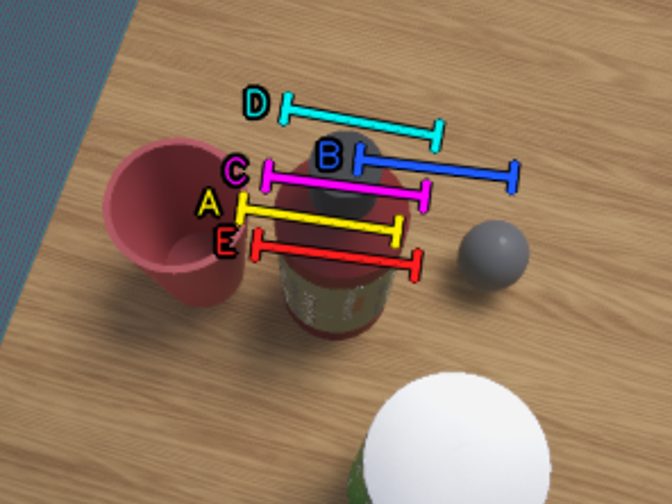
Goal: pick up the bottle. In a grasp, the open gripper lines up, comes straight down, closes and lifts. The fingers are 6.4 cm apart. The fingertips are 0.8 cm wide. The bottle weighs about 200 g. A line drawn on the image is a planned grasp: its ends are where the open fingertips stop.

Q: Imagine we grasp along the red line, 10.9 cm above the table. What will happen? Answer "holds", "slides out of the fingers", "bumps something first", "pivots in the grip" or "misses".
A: misses
